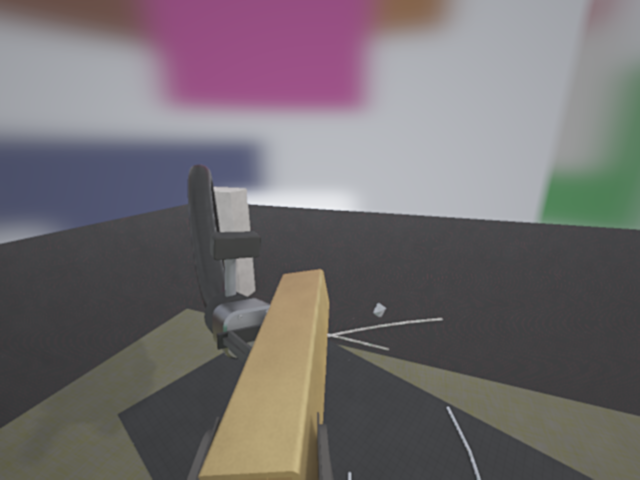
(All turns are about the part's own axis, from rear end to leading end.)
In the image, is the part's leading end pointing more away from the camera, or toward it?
Away

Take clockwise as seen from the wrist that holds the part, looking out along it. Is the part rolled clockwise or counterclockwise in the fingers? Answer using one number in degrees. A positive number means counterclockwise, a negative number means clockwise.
9.6
